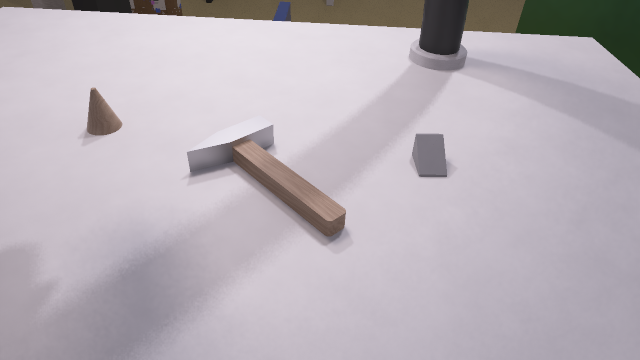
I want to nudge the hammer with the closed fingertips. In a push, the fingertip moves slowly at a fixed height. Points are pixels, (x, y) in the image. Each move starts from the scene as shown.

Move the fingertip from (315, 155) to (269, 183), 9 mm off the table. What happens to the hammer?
It slides, and turns clockwise by about 20° (seen from above).

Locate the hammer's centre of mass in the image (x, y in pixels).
(241, 145)

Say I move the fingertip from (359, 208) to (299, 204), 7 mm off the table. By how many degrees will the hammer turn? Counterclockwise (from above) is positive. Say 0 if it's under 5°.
-12

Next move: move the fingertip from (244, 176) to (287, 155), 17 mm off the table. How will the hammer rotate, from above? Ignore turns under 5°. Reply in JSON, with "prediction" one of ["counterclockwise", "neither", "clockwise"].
{"prediction": "counterclockwise"}

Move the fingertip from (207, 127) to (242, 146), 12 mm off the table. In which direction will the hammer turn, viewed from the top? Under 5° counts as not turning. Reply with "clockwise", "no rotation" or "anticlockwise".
no rotation
